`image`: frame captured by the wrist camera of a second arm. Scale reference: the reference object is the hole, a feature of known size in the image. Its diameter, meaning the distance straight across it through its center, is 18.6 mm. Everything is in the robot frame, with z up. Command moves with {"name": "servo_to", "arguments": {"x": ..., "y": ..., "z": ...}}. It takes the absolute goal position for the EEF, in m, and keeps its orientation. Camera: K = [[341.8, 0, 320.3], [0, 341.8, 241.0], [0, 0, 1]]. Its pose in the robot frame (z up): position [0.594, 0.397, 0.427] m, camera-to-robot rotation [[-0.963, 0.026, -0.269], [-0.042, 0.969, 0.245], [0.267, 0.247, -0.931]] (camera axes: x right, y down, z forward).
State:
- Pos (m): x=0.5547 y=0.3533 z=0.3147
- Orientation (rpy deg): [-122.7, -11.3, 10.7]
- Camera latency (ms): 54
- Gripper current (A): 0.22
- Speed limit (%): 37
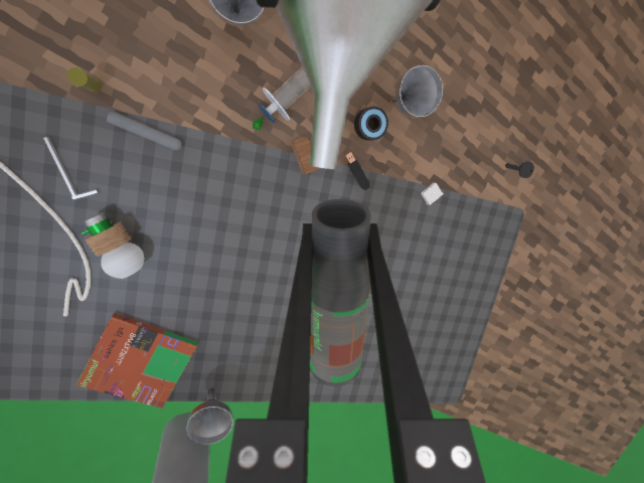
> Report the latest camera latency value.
54 ms
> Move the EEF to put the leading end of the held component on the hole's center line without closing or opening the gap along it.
{"name": "servo_to", "arguments": {"x": 0.5481, "y": 0.3533, "z": 0.3173}}
